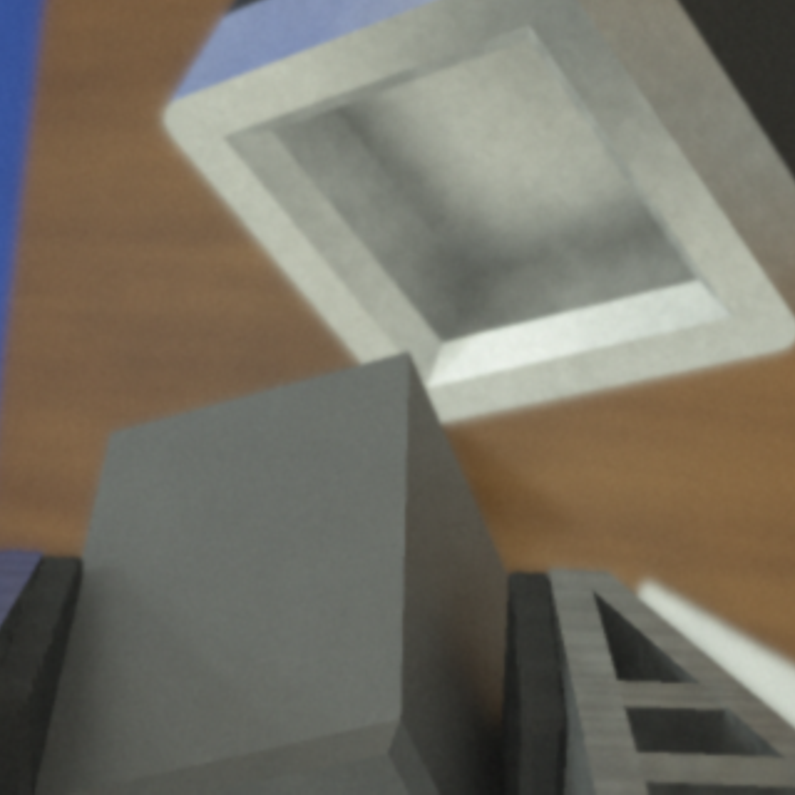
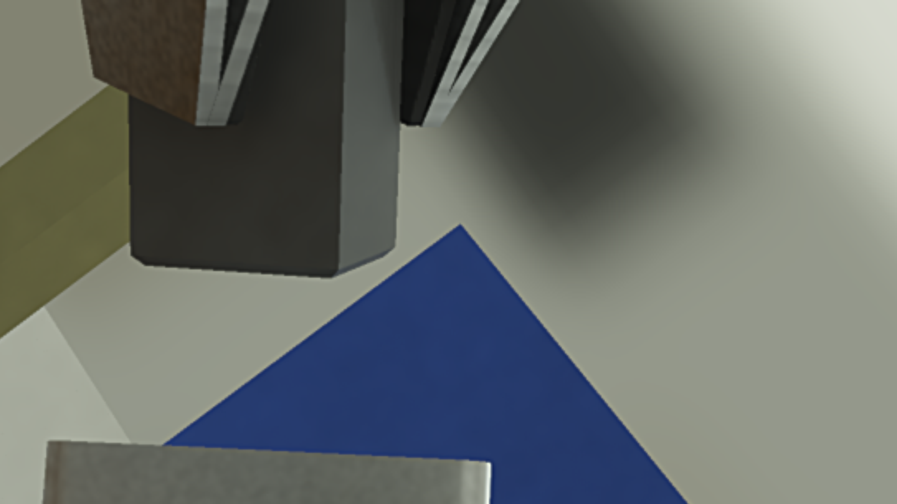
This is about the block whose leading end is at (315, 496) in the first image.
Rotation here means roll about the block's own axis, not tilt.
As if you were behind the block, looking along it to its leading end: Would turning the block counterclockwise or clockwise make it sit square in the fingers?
clockwise
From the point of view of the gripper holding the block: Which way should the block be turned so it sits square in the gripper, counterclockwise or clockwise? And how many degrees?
21° clockwise
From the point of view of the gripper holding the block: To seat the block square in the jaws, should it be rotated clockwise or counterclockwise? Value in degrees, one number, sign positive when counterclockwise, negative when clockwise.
-21
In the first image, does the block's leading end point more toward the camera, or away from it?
away
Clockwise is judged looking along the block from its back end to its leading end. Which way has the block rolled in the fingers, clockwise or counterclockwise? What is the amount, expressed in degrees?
21° counterclockwise
